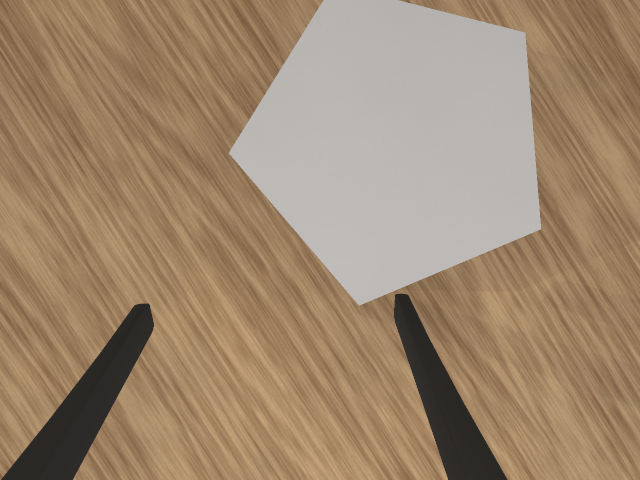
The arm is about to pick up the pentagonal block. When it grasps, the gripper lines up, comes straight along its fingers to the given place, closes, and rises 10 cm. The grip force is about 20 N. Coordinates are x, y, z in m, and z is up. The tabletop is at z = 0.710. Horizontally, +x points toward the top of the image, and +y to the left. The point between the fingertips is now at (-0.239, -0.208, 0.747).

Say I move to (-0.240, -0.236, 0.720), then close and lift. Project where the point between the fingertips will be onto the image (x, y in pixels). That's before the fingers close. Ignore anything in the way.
(367, 296)

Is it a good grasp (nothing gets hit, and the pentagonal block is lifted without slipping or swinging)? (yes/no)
no

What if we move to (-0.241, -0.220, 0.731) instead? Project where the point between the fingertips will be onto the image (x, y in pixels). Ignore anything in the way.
(317, 308)

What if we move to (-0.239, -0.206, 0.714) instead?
(276, 293)

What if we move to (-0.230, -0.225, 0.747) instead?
(339, 275)

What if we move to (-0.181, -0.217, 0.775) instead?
(305, 33)

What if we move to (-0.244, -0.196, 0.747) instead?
(226, 328)
